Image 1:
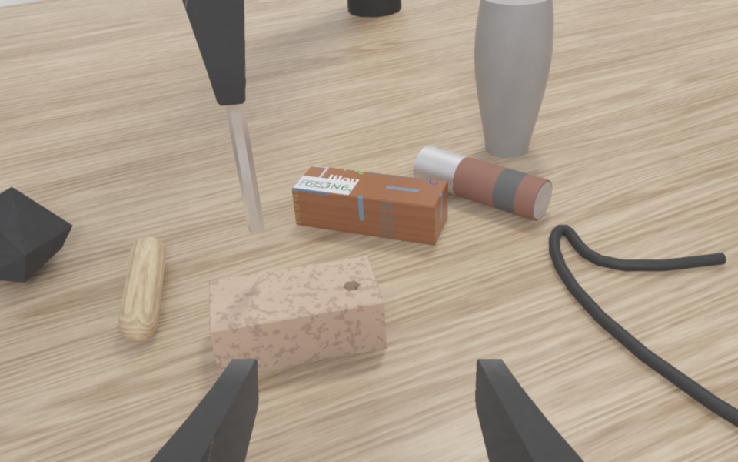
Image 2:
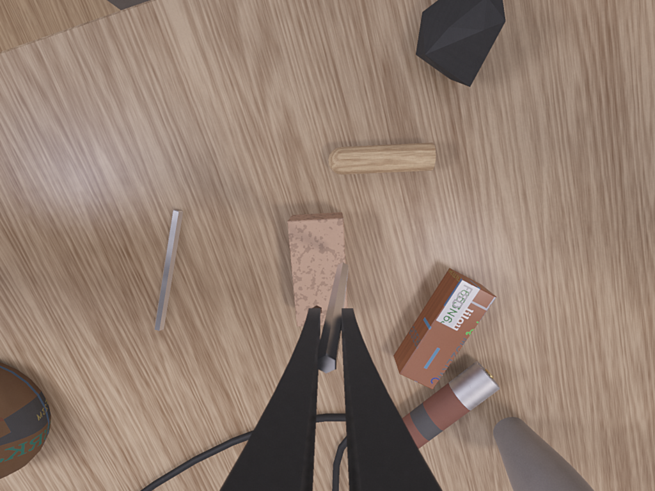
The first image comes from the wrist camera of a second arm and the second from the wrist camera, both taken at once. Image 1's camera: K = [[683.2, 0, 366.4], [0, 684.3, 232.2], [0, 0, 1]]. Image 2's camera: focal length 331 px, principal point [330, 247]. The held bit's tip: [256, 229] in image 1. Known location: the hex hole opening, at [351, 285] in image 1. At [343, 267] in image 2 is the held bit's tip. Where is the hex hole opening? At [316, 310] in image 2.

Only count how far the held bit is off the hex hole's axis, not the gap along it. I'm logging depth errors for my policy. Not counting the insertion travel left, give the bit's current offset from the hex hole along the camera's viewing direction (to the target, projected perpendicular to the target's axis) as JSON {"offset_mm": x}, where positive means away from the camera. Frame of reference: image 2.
{"offset_mm": -33.7}
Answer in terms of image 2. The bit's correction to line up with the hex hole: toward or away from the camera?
Away
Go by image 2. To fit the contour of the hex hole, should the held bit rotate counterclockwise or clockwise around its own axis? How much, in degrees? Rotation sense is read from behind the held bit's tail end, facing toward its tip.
counterclockwise, 3°
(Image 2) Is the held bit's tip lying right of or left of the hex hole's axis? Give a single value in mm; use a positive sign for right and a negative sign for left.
13.9
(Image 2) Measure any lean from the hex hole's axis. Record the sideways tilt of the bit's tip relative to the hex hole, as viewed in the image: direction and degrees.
Right, 5°
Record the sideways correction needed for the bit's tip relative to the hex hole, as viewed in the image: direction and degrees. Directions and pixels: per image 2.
Left, 5°
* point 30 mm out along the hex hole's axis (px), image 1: [346, 220]
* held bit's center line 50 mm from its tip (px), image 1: [236, 113]
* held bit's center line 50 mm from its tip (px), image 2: [335, 310]
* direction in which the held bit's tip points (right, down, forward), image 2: [0.09, -0.25, 0.96]
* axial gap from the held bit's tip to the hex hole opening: 21.4 mm
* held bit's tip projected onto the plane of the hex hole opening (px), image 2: [341, 256]
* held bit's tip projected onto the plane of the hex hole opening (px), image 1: [264, 274]
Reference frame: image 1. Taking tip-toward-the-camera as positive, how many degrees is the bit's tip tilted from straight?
-5 degrees
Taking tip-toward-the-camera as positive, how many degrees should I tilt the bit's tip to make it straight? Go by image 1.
5 degrees
